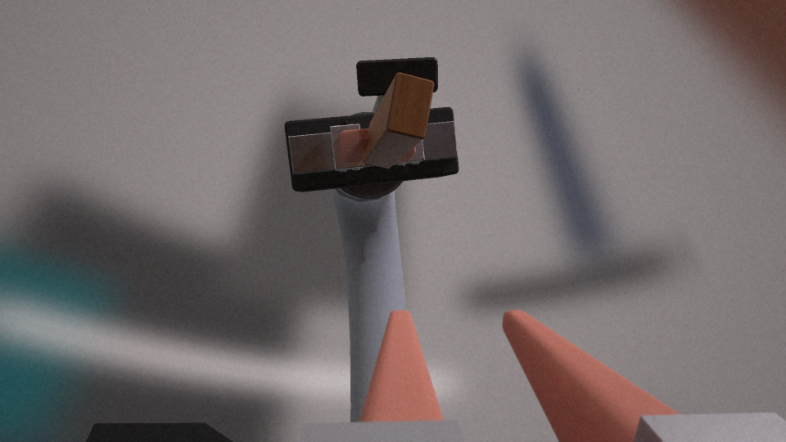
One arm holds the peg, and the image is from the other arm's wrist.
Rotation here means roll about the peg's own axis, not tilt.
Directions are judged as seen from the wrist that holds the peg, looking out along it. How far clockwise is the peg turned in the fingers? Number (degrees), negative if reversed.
-17
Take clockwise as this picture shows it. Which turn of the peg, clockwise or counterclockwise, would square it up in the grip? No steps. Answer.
Counterclockwise
